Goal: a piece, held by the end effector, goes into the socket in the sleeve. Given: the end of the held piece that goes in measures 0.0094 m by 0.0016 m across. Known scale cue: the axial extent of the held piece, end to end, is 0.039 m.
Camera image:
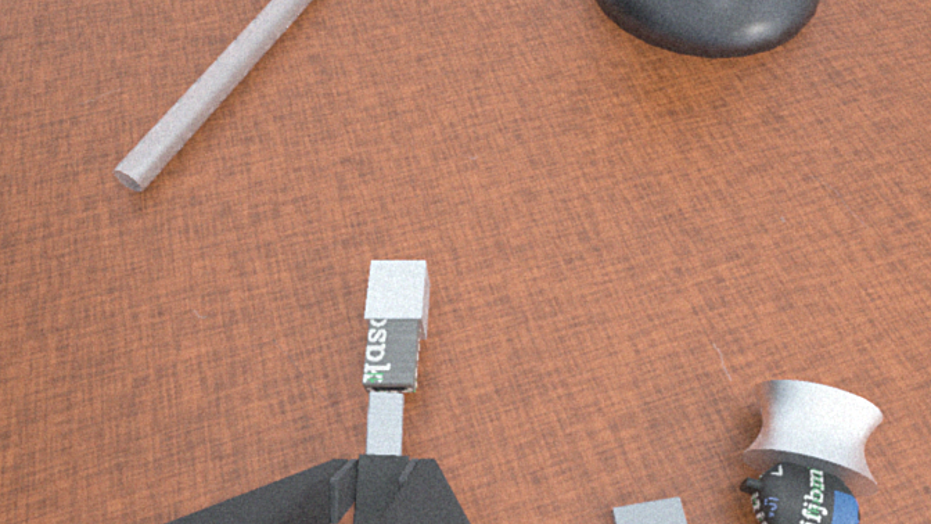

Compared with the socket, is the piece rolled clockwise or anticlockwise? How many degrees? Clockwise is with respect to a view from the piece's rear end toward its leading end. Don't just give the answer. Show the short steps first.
Across its leading end, its midline runs from [370, 392] to [402, 394]
Matched to the socket, that would run from [370, 394] to [402, 393]
So it's rolled about 15° clockwise
=> 15 deg clockwise

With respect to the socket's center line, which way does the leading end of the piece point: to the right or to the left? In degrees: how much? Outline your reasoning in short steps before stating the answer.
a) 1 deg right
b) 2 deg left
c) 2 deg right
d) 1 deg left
Leading end at [386, 393]
30 mm back along its center line: [380, 505]
If it were straight, that would be at [375, 505]
The difference has a component of 5.0 px to the right
At about 4.07 px/mm, that's 5.0 / 4.07 = 1.2 mm
Its rear end leans asin(1.2 / 30) = 2° that way, so its leading end points to the left
=> b

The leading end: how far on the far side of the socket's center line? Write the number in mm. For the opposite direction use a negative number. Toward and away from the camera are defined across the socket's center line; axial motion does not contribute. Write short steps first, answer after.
Leading end at [386, 393], socket at [389, 388]
Gap along the axis ≈ 4.3 mm
Pushed straight in, it lands at [387, 379]
Its miss has a component of 9.5 px nearer to the camera
Scale that way ≈ 1.41 px/mm
Offset = 9.5 / 1.41 = 6.7 mm
=> -6.7

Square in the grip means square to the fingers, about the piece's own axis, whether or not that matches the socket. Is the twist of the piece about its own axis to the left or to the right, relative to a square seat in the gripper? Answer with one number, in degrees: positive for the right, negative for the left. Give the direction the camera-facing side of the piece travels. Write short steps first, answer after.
Across its leading end, its midline runs from [370, 392] to [402, 394]
Square in the fingers, that would run from [370, 394] to [402, 393]
So it's rolled about 15° to the right
=> 15

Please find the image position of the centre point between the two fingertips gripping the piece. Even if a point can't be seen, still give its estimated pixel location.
[384, 477]

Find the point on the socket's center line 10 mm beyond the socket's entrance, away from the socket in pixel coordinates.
[386, 422]
